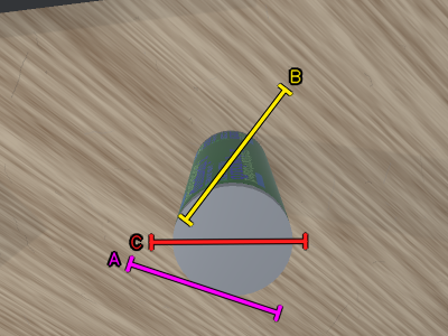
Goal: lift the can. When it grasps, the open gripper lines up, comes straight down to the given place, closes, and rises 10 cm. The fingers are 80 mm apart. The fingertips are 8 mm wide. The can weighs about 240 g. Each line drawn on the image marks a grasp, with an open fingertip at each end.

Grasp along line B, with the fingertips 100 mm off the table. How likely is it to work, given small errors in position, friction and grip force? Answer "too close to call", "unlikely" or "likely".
unlikely
